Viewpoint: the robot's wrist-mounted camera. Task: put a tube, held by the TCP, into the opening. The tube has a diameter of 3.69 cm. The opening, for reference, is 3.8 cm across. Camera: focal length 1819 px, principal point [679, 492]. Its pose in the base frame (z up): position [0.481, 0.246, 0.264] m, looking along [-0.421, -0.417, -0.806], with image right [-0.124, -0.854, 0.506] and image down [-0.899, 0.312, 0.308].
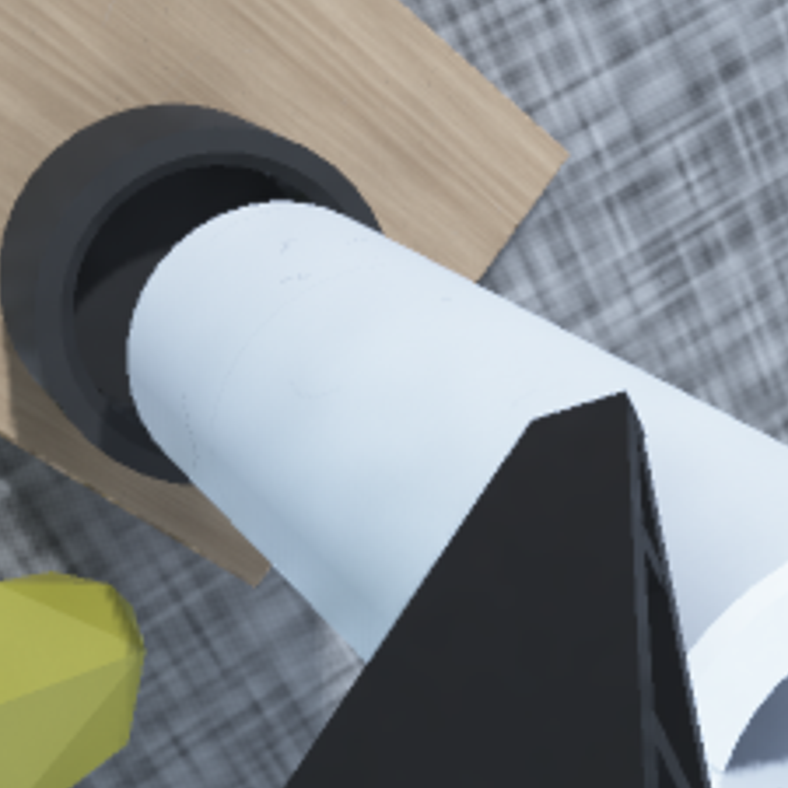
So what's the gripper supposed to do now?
It's lined up and straight, so guide it straight in.

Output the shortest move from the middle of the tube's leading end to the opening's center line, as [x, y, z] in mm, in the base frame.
[0.2, 0.4, 0.0]

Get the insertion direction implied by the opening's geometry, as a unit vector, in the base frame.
[0.00, 0.00, -1.00]
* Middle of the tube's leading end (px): [279, 351]
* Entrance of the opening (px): [224, 311]
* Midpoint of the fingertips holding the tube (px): [679, 630]
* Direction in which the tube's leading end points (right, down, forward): [-0.51, -0.31, 0.80]
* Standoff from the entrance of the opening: 20.7 mm
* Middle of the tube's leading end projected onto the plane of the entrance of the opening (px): [227, 312]
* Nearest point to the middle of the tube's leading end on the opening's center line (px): [275, 350]
